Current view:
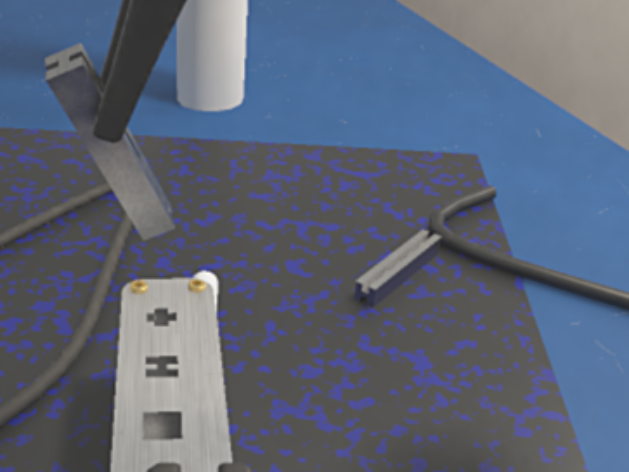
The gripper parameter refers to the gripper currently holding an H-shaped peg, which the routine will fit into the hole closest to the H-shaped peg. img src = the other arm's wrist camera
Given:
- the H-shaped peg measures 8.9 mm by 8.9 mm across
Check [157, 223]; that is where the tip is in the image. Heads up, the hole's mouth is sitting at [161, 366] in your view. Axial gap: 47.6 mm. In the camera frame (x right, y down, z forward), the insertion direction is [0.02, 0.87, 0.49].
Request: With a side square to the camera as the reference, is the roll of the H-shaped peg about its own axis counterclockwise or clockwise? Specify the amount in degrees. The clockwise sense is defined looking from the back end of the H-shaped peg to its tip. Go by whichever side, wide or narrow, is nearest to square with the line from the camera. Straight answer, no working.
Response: clockwise, 14°

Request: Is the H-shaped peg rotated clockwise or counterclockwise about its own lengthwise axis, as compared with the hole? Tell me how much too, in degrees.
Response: counterclockwise, 4°

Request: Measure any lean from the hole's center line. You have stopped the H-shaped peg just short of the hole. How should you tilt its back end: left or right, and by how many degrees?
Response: Right, 21°

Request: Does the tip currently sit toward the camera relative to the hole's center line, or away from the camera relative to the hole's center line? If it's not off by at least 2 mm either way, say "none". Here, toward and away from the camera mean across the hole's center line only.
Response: none

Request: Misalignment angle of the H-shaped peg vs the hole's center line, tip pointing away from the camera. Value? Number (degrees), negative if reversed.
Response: 15

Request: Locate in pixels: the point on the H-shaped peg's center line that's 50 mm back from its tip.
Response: [71, 75]

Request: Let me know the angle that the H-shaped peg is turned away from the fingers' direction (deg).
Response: 46°

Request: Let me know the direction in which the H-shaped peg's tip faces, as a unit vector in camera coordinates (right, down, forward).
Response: [0.37, 0.66, 0.65]

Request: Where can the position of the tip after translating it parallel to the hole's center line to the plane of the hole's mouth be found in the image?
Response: [161, 366]

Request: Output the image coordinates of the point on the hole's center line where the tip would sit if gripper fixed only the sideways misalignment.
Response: [157, 223]
